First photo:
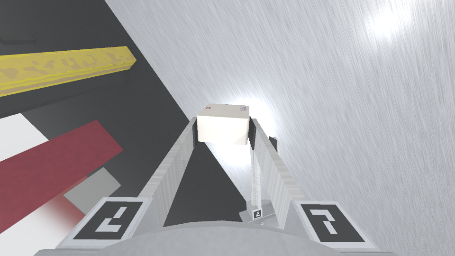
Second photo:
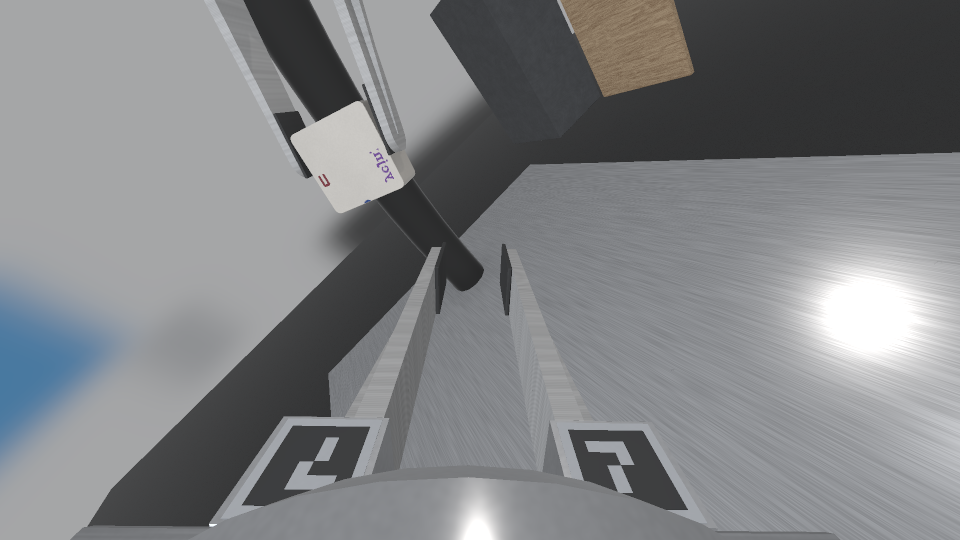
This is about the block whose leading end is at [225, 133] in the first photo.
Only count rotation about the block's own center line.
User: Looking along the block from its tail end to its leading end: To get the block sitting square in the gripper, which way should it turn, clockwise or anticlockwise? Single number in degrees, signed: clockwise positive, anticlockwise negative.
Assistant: -8

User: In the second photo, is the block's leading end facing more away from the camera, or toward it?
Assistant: Toward

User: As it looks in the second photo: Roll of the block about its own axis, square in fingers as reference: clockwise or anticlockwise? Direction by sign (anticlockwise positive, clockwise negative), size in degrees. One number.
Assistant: 8

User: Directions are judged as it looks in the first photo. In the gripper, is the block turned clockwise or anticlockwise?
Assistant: Clockwise
